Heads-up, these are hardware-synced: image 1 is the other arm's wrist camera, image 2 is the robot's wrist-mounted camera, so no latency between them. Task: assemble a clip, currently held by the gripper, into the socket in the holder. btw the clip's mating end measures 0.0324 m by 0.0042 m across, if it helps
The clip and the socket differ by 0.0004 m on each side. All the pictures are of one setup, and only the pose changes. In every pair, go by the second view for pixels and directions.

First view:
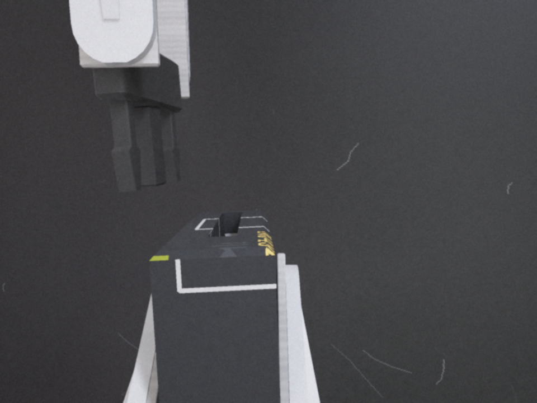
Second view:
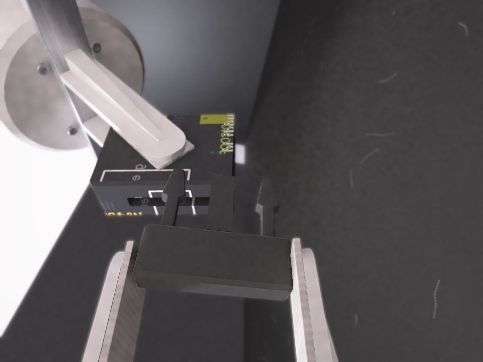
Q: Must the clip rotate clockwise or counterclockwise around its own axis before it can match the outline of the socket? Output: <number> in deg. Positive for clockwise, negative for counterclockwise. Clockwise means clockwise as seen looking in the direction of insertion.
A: -9.5
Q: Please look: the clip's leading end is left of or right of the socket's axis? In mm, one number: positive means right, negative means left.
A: 14.3
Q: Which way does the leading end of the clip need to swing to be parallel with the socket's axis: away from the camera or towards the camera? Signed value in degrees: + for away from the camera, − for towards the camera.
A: -0.9
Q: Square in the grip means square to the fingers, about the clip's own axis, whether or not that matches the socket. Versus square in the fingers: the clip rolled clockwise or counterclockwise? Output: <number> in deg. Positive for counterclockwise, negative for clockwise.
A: -9.6
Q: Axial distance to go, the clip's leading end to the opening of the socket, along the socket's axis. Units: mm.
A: 7.6 mm

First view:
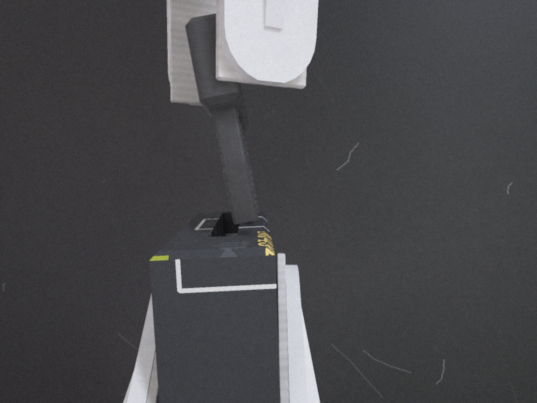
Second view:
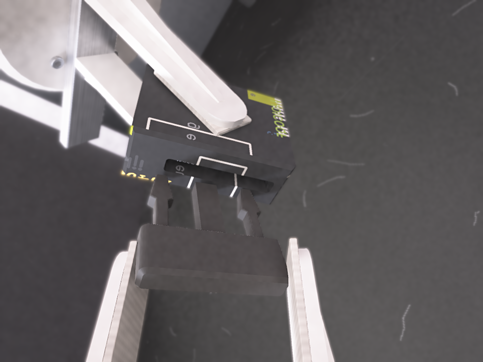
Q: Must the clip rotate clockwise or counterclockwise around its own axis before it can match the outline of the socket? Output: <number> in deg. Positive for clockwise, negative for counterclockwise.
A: -0.8
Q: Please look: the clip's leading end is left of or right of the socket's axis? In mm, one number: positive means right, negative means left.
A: -5.0
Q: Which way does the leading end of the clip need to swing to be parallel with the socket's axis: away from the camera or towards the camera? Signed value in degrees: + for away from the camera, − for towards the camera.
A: -6.7
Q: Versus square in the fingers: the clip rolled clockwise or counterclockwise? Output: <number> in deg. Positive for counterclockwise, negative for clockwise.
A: -22.6
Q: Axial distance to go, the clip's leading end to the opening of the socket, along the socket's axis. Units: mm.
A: 1.5 mm

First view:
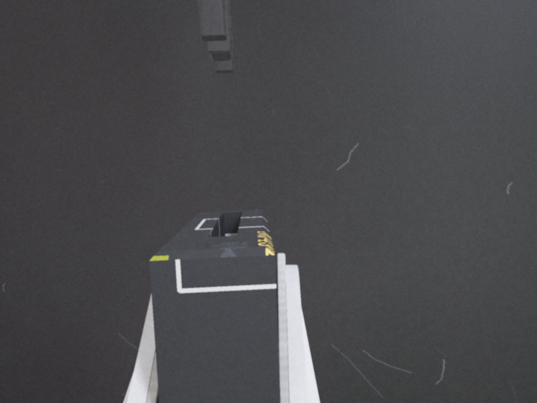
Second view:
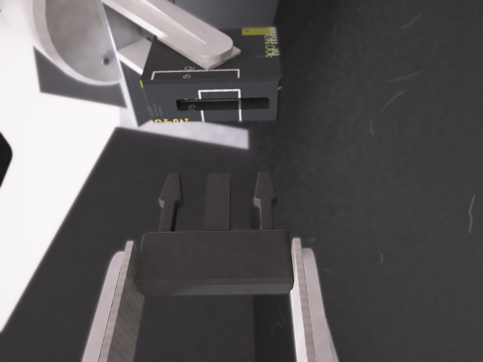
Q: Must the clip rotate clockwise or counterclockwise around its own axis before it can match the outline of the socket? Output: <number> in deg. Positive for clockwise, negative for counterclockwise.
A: 0.0
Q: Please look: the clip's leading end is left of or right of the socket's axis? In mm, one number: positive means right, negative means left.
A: 0.0
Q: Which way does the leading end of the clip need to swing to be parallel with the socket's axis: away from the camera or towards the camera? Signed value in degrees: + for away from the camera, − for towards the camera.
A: 0.0
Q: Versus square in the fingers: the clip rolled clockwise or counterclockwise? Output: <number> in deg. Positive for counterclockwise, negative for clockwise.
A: 0.0
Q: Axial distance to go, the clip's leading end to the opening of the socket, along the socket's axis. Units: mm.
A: 34.6 mm

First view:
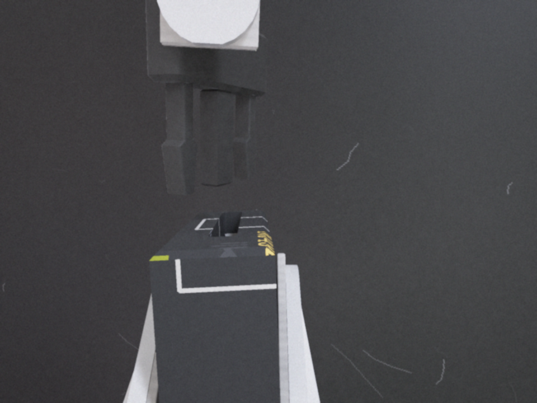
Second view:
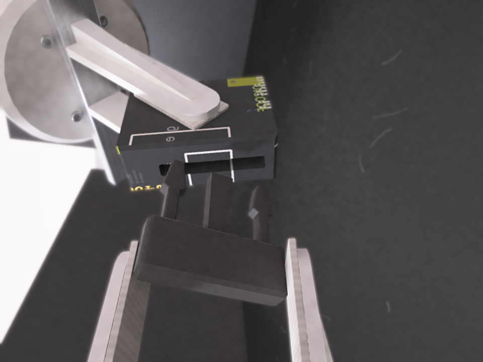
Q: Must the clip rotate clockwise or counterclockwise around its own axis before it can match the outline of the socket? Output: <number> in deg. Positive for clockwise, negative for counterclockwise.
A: -26.4
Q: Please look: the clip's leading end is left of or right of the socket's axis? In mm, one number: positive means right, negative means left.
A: 1.8
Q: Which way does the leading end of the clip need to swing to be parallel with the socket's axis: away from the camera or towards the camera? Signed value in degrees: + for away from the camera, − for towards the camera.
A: 3.7
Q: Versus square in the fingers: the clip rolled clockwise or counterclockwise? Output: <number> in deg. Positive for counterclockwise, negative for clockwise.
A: -26.3
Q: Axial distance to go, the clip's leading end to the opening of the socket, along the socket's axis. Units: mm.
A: 8.1 mm

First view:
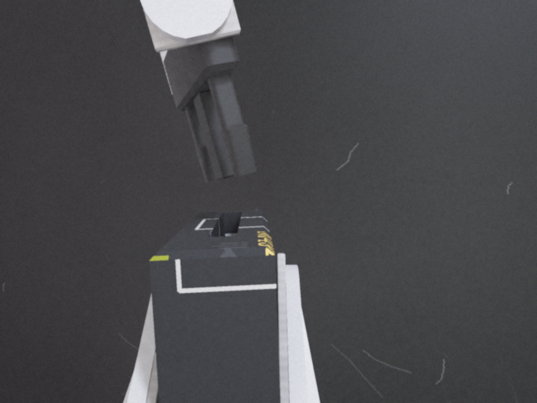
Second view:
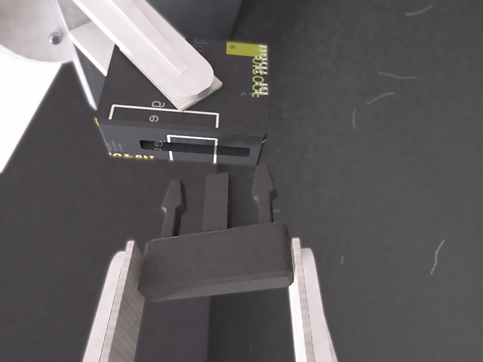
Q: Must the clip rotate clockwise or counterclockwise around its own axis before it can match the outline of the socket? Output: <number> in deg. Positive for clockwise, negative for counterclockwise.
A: 20.3
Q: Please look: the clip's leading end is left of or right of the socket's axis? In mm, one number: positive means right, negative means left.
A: 7.6
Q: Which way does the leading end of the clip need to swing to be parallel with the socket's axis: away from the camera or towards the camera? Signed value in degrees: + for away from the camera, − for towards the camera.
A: -12.9
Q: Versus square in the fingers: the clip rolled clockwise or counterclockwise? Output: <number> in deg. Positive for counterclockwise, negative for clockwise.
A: 12.8
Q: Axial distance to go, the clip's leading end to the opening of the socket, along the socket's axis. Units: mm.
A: 9.3 mm

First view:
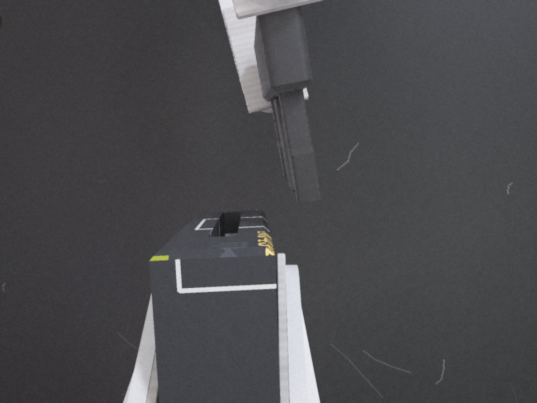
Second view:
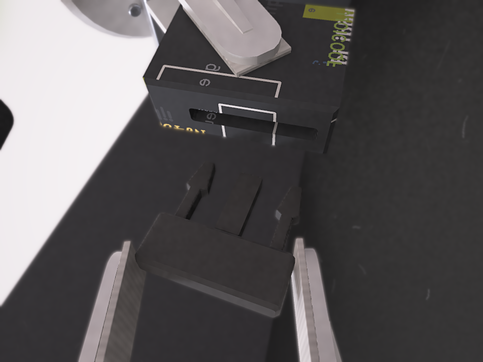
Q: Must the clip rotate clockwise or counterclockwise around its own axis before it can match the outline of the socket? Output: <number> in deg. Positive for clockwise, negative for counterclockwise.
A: 0.0
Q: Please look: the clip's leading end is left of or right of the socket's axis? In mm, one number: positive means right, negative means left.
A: 4.1
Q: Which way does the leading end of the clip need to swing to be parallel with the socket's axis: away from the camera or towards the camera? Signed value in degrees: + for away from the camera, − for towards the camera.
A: -7.5
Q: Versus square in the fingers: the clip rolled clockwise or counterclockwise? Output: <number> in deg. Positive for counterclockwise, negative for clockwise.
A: -1.2
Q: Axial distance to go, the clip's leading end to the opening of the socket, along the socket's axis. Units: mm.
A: 6.6 mm
